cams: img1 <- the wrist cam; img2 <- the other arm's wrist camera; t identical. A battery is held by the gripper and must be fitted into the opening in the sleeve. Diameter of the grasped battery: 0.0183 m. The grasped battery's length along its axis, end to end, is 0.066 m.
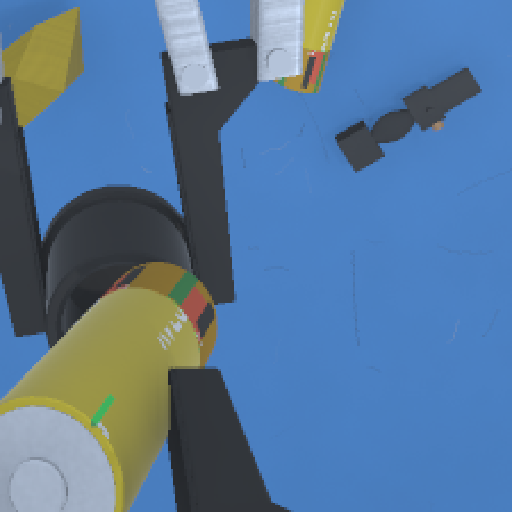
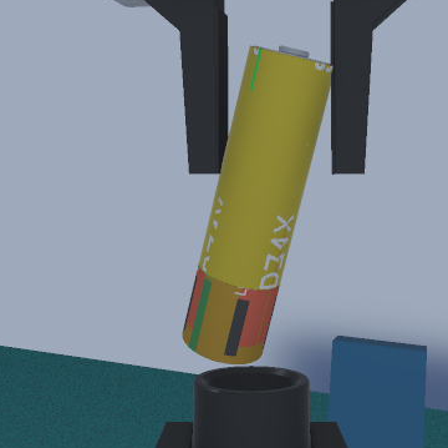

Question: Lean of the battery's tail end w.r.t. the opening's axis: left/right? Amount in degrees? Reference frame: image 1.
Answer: 14° left

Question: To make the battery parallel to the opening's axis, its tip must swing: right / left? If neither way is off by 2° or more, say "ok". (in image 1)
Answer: Left

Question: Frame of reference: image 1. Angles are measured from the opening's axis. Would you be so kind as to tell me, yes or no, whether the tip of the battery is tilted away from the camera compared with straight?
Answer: Yes

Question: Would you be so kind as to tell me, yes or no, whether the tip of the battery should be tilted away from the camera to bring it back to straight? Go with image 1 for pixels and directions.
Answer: No

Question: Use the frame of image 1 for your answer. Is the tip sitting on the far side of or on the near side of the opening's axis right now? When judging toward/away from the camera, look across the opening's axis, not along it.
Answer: Near side

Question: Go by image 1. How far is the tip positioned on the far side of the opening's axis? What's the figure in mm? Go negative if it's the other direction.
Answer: -4.8
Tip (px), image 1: (161,320)
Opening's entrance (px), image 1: (123,325)
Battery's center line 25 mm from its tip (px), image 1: (125,369)
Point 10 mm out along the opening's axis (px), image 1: (126,358)
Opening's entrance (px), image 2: (251,378)
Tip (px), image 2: (222,343)
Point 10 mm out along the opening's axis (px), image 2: (251,332)
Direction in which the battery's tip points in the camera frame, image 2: [-0.23, 0.96, 0.14]
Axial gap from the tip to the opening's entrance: 8.4 mm
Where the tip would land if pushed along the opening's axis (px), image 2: (222,383)
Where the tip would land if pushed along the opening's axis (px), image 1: (157,294)

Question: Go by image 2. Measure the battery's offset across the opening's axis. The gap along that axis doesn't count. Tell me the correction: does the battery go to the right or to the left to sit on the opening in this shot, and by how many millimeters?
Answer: To the right, 6.5 millimeters

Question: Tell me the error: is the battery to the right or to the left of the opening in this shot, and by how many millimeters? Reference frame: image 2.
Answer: To the left, 6.5 millimeters
